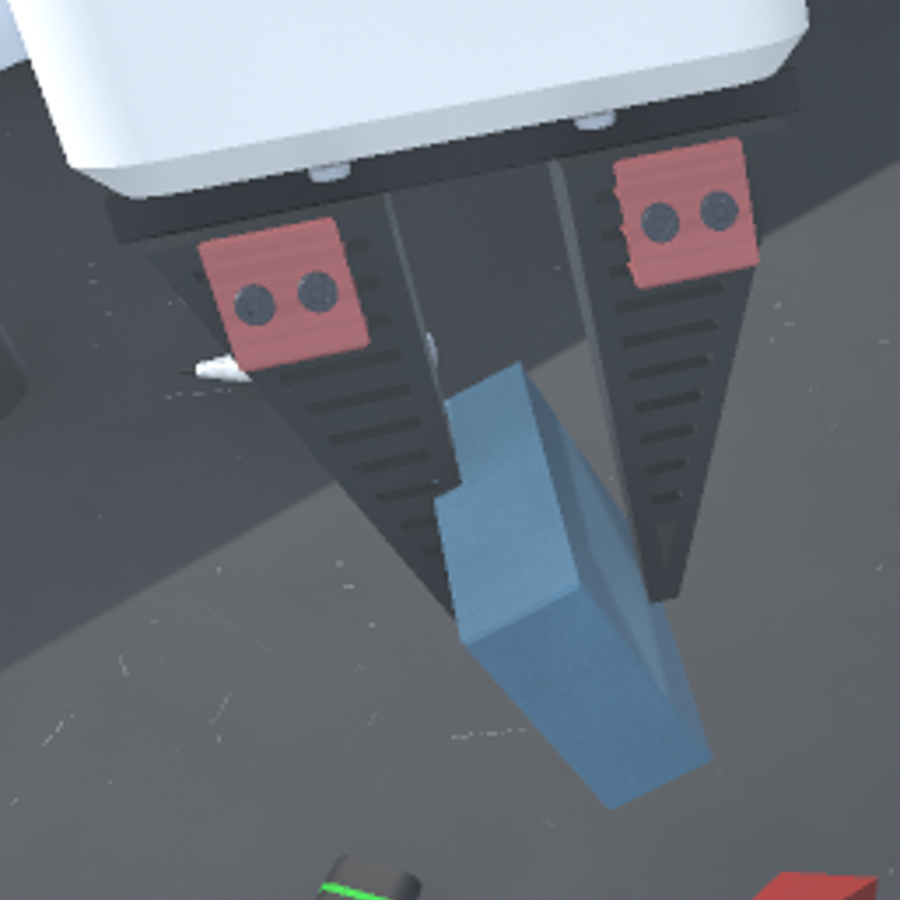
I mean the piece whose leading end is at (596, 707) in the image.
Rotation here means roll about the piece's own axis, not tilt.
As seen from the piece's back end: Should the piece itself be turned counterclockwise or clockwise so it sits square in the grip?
Counterclockwise
